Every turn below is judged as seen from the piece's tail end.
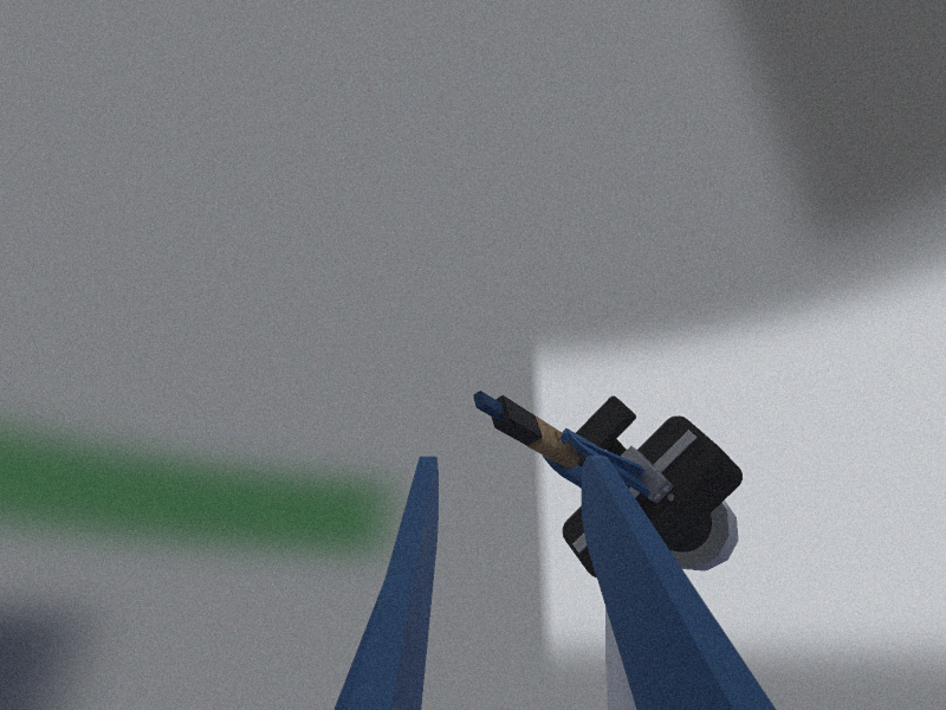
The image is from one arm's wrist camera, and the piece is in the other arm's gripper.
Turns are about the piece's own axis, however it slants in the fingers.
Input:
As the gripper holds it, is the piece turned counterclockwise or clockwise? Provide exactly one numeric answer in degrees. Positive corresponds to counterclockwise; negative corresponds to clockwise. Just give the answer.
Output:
18
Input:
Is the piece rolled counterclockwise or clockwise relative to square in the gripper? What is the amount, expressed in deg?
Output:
18° counterclockwise
